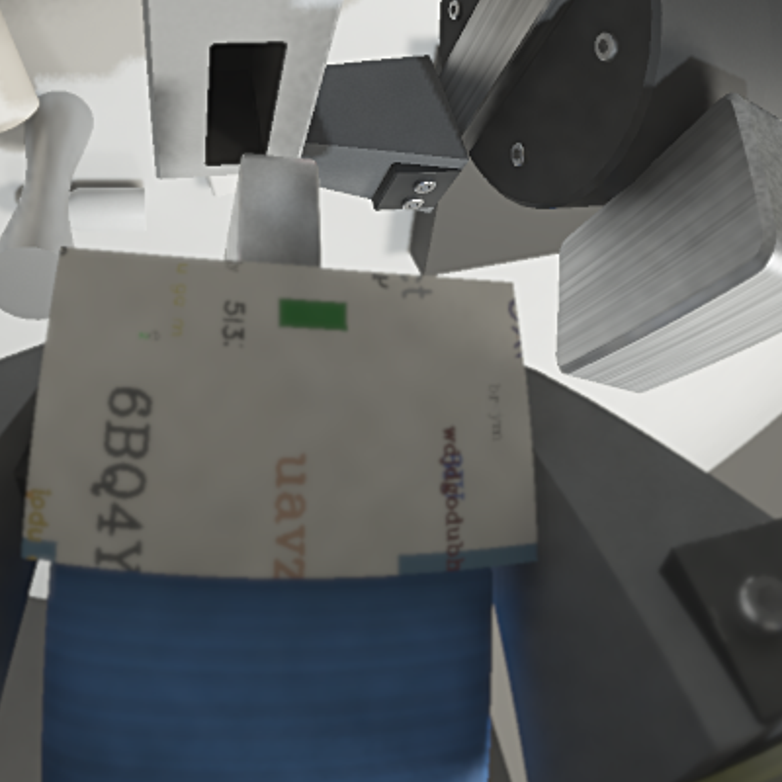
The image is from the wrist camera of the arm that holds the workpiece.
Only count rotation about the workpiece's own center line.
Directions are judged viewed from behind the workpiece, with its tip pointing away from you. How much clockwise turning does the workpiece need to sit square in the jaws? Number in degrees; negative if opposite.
-8

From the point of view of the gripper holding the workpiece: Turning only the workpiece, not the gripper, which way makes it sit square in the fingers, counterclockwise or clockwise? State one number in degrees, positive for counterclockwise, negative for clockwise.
8
